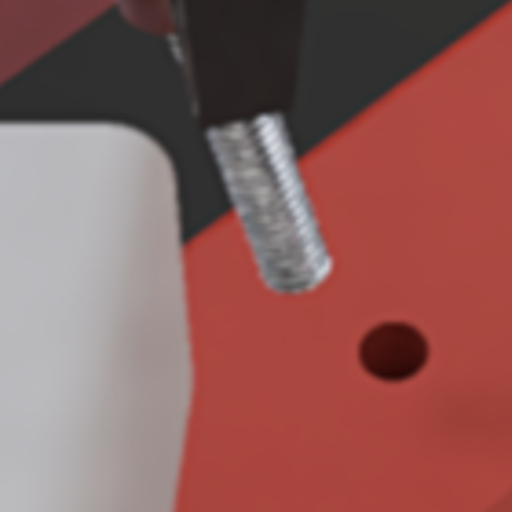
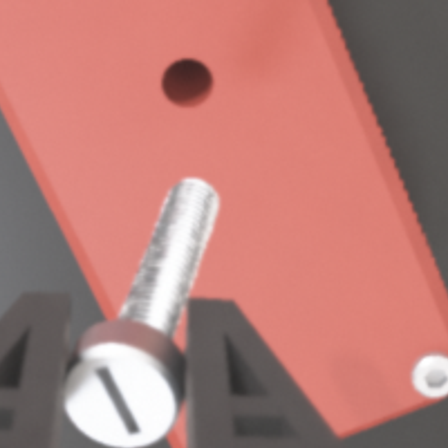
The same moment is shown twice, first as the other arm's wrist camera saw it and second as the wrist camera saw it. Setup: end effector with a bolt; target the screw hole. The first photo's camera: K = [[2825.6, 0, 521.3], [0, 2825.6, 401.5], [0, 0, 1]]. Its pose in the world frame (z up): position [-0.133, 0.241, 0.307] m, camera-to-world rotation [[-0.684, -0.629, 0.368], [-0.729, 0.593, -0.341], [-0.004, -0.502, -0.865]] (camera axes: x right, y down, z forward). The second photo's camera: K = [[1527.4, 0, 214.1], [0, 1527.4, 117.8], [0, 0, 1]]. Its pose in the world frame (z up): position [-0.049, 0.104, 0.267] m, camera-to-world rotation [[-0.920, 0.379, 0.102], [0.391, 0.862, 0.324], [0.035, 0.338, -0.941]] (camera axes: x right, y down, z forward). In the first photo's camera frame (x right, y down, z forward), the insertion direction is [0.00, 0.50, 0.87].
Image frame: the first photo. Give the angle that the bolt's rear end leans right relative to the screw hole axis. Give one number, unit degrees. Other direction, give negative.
-9.0

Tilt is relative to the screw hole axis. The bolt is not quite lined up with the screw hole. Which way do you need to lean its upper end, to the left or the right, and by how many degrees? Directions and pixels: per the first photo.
To the right, 9.0°

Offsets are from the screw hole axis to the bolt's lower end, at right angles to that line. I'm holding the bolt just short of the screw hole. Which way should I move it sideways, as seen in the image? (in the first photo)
Right.

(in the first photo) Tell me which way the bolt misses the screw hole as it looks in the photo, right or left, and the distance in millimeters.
Left, 7.6 millimeters

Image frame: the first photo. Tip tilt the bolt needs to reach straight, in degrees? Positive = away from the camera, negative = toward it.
+10.1°

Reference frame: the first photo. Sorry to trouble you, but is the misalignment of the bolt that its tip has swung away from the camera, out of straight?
No

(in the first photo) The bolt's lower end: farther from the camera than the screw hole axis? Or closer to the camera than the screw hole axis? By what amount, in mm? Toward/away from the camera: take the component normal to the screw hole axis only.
Closer, 2.1 mm

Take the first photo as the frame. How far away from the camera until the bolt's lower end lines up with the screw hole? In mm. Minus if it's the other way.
+2.1
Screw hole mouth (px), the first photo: (393, 351)
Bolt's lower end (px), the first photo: (296, 269)
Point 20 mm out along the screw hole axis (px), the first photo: (383, 227)
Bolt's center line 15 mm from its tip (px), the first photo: (251, 146)
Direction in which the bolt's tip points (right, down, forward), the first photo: [0.18, 0.62, 0.76]
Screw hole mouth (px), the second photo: (187, 83)
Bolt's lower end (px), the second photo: (194, 200)
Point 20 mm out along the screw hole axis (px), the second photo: (190, 140)
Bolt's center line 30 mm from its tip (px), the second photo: (136, 352)
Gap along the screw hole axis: 18.3 mm
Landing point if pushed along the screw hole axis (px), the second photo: (190, 143)
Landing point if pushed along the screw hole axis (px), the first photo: (311, 380)
